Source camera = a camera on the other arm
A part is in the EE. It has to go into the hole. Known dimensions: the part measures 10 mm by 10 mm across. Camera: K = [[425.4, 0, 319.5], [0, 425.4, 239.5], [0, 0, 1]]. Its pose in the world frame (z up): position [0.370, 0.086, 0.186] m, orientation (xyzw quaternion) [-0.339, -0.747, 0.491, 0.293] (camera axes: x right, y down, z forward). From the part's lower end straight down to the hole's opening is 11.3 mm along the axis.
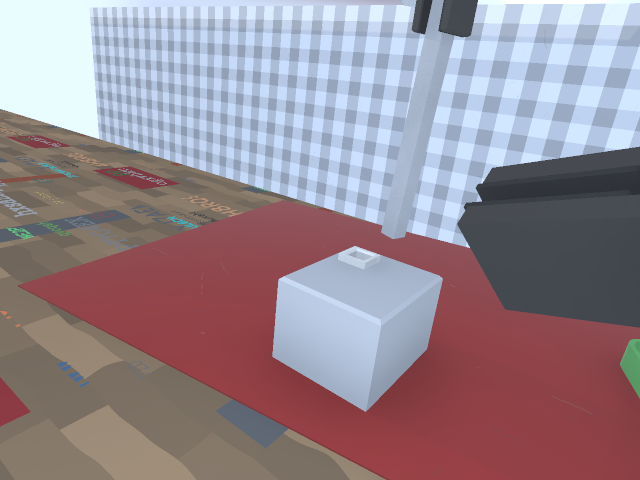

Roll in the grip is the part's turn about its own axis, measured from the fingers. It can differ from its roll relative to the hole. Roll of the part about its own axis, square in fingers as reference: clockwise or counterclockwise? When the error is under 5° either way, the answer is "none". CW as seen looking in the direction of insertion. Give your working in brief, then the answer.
Across its tip, its midline runs from (386, 231) to (399, 238)
Square in the fingers, that would run from (386, 231) to (399, 238)
So it's rolled about 0°
=> none
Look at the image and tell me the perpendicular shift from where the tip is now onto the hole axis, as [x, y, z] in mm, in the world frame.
[15.7, -10.4, 0.0]
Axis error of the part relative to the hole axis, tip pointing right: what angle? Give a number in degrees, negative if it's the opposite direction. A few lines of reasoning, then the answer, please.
Tip at (392, 234)
50 mm back along its center line: (413, 146)
If it were straight, that would be at (408, 145)
The difference has a component of 5.0 px right
At about 1.95 px/mm, that's 5.0 / 1.95 = 2.6 mm
Its tail end leans asin(2.6 / 50) = 3° that way, so its tip points left
=> -3
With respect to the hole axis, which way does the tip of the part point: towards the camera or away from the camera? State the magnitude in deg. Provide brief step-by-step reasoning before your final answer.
If it were straight, the part would be seen about 72° from end-on
It's seen about 69° from end-on
Its tail end leans 72 - 69 = 3° towards the camera, so its tip points away from the camera
=> away, 3°
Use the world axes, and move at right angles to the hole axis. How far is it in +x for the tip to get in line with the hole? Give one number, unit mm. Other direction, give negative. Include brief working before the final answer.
Move right ≈ -16.3 mm, along [-0.45, 0.89, 0.00]
Move away from the camera ≈ -9.3 mm, along [-0.89, -0.45, 0.00]
x: -16.3 × -0.45 + -9.3 × -0.89 = 15.6 mm
=> +15.6
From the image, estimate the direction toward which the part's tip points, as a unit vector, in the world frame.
[-0.03, -0.07, -1.00]
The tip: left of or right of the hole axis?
right
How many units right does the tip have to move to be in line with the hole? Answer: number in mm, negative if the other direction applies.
-16.3
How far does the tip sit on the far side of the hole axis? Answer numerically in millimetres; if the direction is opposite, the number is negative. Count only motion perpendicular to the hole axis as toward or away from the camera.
+9.3
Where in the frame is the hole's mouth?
(360, 254)
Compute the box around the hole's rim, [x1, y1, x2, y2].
[346, 249, 373, 259]
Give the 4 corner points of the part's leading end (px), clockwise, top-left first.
(380, 232), (392, 230), (405, 236), (393, 239)
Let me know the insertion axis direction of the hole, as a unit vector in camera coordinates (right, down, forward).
[-0.10, 0.93, 0.35]
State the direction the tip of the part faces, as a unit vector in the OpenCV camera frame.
[-0.14, 0.90, 0.40]
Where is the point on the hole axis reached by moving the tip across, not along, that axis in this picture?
(362, 235)
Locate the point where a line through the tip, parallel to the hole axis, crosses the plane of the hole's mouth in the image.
(389, 253)
